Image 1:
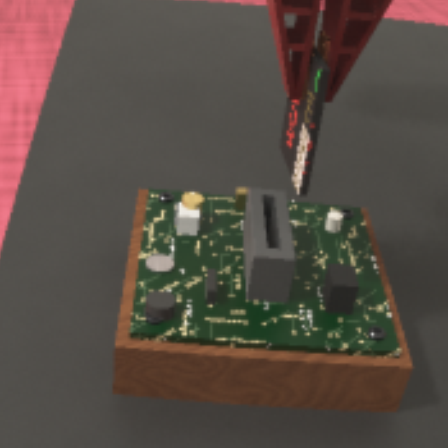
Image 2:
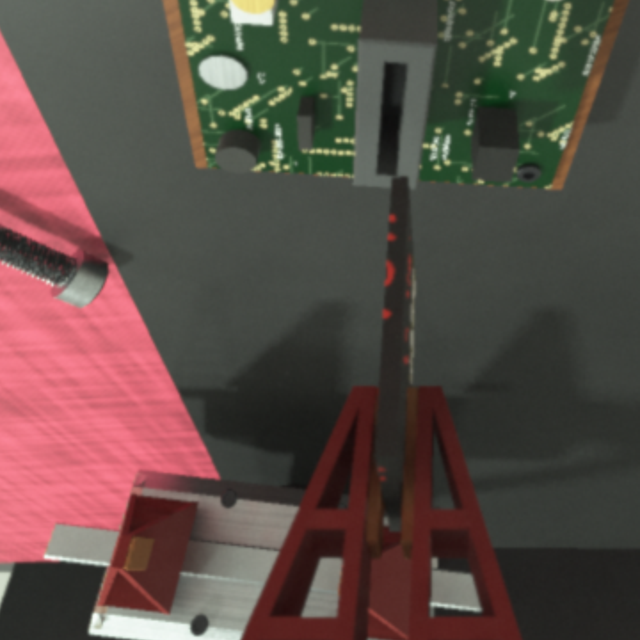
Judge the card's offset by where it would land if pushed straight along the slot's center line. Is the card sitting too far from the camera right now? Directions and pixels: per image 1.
No

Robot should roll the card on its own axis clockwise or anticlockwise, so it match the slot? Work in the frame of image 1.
clockwise

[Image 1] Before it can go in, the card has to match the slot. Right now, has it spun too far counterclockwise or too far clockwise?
counterclockwise

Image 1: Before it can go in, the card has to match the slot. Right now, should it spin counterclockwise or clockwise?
clockwise

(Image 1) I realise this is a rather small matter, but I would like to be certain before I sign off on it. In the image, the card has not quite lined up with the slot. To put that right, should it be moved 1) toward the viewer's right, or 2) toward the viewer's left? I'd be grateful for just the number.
2

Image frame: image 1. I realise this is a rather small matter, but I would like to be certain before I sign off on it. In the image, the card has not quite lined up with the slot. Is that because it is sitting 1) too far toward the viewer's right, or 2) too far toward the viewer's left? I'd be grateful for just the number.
1

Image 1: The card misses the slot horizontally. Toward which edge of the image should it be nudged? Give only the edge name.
left
